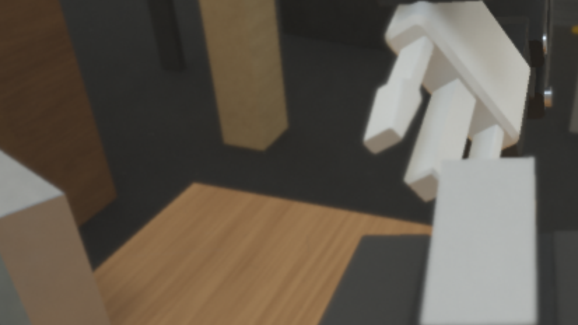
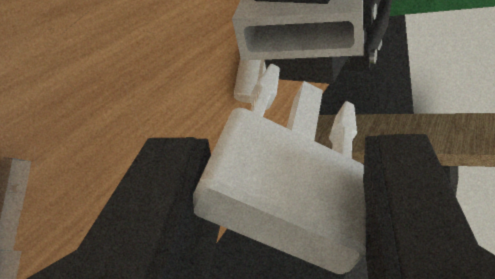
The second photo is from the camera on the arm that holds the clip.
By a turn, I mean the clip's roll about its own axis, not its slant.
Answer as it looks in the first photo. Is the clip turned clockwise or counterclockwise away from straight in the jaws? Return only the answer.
Counterclockwise

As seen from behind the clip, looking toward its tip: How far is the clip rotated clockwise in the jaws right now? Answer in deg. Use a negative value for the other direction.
28
